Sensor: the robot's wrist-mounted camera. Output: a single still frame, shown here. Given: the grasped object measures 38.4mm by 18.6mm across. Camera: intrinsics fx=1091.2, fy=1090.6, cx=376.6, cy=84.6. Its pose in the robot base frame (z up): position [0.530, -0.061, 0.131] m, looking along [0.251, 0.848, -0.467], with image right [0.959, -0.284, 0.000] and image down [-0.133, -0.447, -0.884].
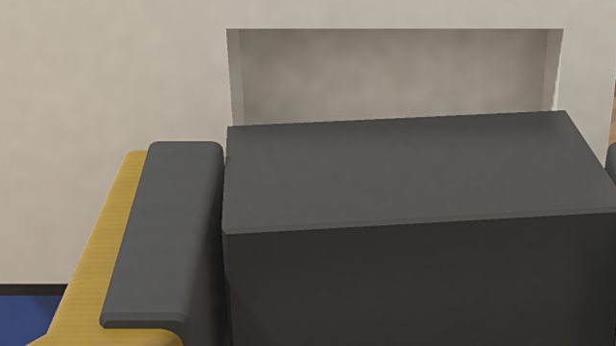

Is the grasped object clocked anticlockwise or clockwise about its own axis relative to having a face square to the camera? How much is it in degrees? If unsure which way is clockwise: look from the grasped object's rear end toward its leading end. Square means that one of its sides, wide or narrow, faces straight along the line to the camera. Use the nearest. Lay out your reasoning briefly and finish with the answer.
Across its leading end, its midline runs from x=231, y=198 to x=559, y=180
Square to the camera, that would run from x=238, y=231 to x=557, y=147
So it's rolled about 13° clockwise
Answer: 13° clockwise
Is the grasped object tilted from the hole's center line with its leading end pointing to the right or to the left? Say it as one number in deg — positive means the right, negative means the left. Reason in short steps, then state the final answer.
Leading end at x=398, y=189
20 mm back along its center line: x=422, y=282
If it were straight, that would be at x=401, y=299
The difference has a component of 21.7 px to the right
At about 10.03 px/mm, that's 21.7 / 10.03 = 2.2 mm
Its rear end leans asin(2.2 / 20) = 6° that way, so its leading end points to the left
Answer: -6
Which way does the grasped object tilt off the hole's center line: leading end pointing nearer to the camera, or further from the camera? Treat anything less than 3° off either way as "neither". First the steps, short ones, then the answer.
Leading end at x=398, y=189
20 mm back along its center line: x=422, y=282
If it were straight, that would be at x=401, y=299
The difference has a component of 15.1 px nearer to the camera
At about 7.97 px/mm, that's 15.1 / 7.97 = 1.9 mm
Its rear end leans asin(1.9 / 20) = 5° that way, so its leading end points further from the camera
Answer: further
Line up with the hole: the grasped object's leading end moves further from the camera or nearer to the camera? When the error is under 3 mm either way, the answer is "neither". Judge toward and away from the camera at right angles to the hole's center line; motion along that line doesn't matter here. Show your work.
Leading end at x=398, y=189, hole at x=394, y=103
Gap along the axis ≈ 11.2 mm
Pushed straight in, it lands at x=396, y=140
Its miss has a component of 36.7 px further from the camera
Scale that way ≈ 6.98 px/mm
Offset = 36.7 / 6.98 = 5.3 mm
Answer: nearer
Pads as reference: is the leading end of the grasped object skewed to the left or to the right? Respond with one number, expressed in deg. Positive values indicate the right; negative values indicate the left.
-6
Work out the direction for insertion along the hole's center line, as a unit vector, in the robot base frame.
[0.28, 0.96, 0.00]
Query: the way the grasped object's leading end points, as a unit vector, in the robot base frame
[0.18, 0.98, -0.10]
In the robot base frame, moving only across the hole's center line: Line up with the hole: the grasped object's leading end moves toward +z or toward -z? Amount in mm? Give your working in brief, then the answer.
Move to the right ≈ -0.2 mm, along [0.96, -0.28, 0.03]
Move further from the camera ≈ -5.3 mm, along [0.03, -0.01, -1.00]
z: -0.2 × 0.03 + -5.3 × -1.0 = 5.3 mm
Answer: 5.3 mm +z
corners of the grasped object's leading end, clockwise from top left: x=227, y=124, x=564, y=108, x=555, y=249, x=236, y=268
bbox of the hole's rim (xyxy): [225, 28, 563, 173]
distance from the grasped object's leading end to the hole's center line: 5.3 mm
